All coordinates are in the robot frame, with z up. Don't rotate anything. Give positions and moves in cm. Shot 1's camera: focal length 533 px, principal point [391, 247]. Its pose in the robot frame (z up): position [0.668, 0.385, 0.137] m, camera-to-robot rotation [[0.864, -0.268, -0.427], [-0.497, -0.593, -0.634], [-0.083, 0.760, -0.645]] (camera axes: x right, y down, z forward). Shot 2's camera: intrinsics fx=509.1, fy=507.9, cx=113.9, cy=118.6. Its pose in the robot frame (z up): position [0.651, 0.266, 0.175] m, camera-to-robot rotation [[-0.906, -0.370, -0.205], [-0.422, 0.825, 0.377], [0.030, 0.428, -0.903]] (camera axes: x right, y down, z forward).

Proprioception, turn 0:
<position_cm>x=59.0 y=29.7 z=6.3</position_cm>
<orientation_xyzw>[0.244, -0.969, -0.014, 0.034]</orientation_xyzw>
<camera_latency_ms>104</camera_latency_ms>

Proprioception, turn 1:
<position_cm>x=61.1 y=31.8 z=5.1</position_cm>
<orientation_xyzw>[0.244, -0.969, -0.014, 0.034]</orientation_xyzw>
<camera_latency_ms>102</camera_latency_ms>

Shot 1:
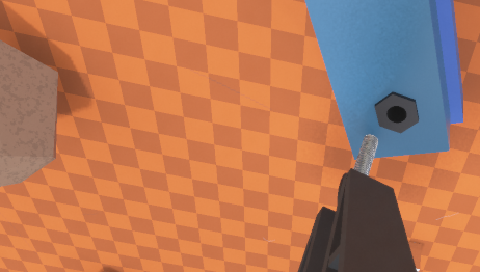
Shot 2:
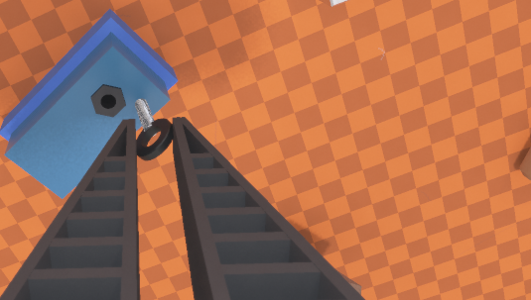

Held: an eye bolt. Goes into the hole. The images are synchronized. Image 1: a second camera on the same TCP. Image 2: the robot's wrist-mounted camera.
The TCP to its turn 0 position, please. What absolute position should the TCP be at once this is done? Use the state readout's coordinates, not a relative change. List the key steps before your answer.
Now at x=61.1 y=31.8 z=5.1
Move by x=-2.1 y=-2.1 z=1.2
x: 61.1 - 2.1 = 59.0
y: 31.8 - 2.1 = 29.7
z: 5.1 + 1.2 = 6.3
Answer: x=59.0 y=29.7 z=6.3

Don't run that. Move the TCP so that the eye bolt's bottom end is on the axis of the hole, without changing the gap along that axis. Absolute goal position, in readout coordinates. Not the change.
x=62.0 y=32.2 z=5.1

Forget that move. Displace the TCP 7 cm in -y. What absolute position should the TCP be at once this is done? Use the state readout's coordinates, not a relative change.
x=61.1 y=24.8 z=5.1
